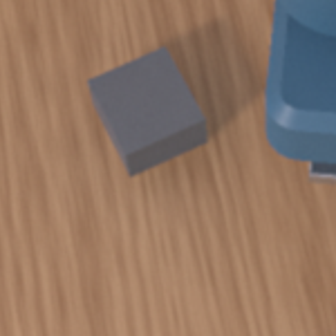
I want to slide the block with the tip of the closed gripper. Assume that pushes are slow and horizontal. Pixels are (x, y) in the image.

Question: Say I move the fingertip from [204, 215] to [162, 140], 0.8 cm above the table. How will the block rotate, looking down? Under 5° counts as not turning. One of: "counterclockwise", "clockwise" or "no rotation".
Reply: no rotation

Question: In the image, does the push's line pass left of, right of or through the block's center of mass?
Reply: Through it

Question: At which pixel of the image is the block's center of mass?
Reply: [147, 111]

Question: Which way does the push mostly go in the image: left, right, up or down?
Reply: up
